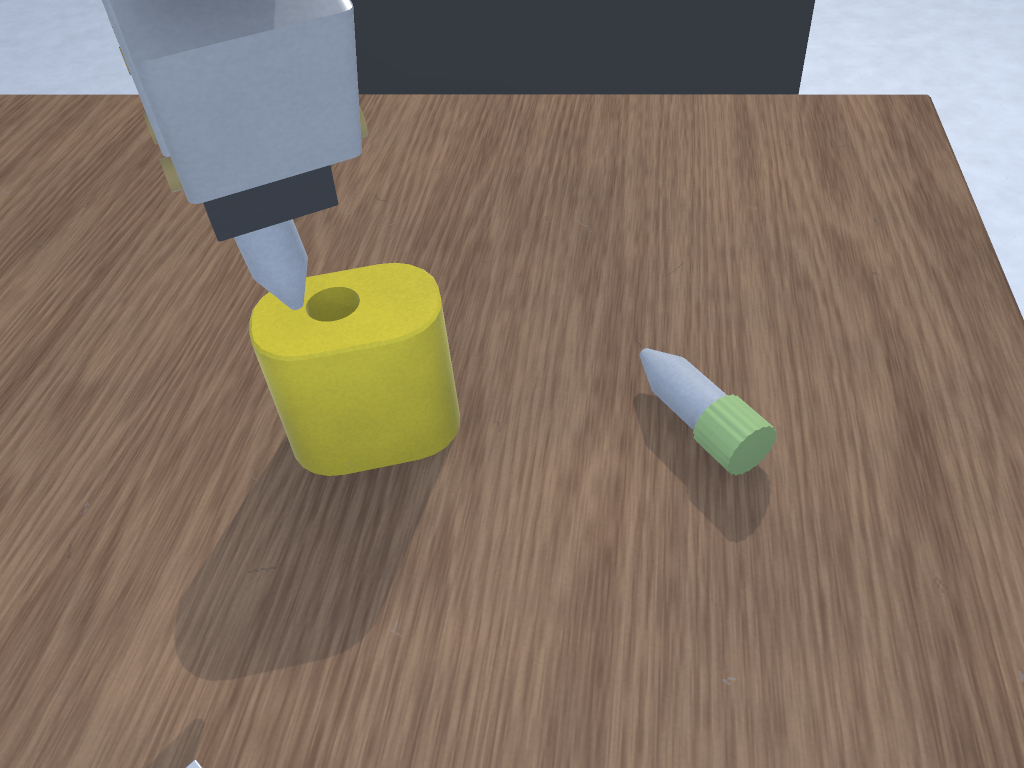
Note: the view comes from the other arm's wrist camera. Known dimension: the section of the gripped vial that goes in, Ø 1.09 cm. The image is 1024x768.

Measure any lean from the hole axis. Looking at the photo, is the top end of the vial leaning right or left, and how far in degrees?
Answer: Left, 5°
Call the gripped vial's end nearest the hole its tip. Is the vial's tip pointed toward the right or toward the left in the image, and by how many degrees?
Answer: Toward the right, 5°
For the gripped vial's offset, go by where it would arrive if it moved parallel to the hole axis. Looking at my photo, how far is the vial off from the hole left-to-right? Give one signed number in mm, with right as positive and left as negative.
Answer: -7 mm
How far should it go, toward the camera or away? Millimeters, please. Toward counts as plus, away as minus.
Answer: -10 mm
